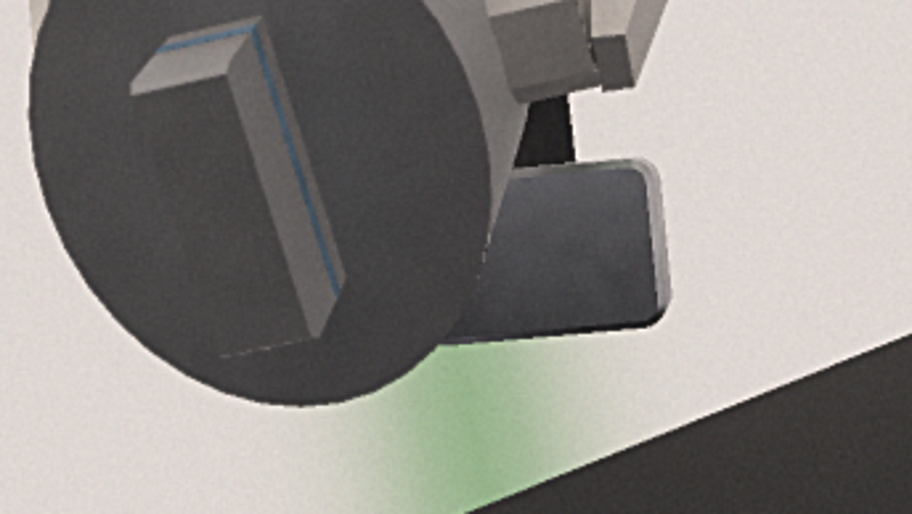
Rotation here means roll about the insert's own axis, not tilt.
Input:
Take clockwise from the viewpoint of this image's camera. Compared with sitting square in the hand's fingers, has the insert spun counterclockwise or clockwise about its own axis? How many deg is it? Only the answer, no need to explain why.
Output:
6° counterclockwise

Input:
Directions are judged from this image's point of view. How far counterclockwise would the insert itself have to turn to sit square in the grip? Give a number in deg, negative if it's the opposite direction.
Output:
-6

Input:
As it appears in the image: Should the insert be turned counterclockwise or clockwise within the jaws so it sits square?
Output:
clockwise

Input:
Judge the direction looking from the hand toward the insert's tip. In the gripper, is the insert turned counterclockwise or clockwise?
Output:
clockwise
